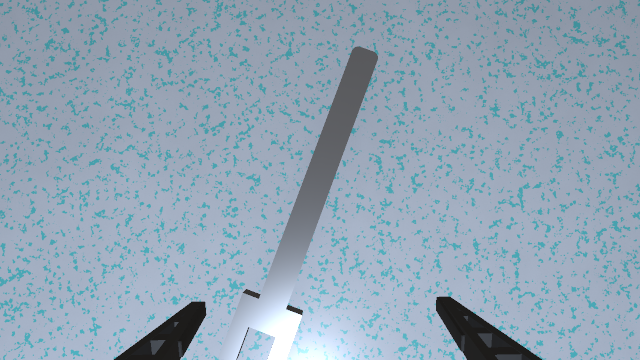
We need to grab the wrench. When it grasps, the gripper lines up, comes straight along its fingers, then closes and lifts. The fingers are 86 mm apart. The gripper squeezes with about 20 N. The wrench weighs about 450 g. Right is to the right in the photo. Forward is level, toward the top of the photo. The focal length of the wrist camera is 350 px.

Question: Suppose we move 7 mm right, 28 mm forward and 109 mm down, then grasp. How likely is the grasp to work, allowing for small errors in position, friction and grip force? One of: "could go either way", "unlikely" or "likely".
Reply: could go either way
